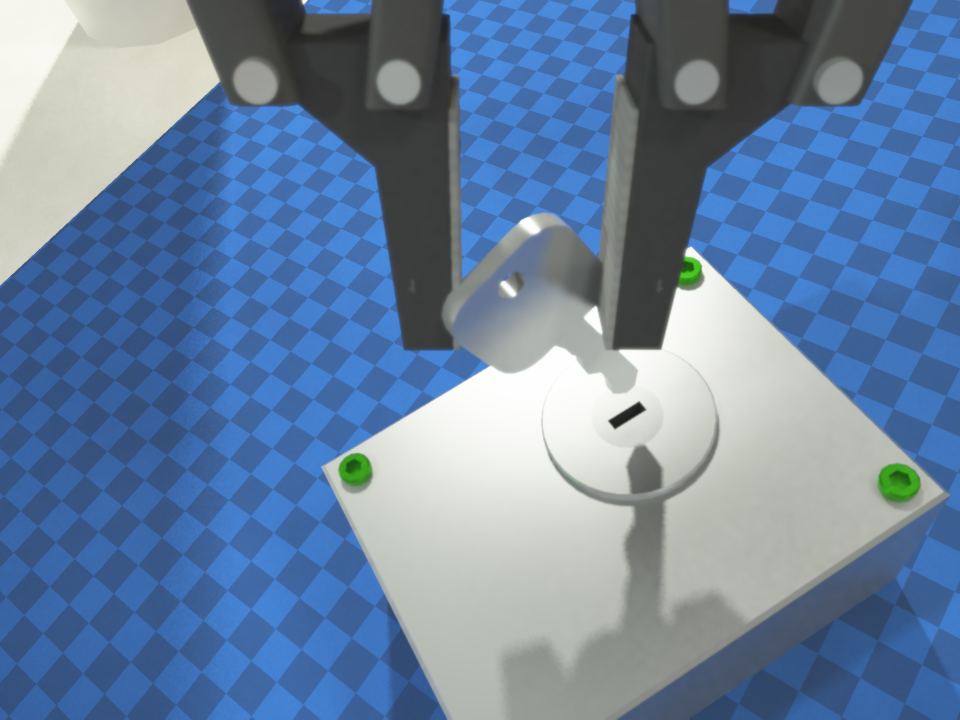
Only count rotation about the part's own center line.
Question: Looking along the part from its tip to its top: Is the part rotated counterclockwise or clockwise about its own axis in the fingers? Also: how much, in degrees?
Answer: clockwise, 35°

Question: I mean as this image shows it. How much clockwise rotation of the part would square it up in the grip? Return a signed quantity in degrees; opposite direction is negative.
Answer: +35

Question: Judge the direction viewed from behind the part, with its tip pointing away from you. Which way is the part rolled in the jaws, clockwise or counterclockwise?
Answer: counterclockwise

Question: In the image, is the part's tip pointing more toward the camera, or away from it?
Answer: away
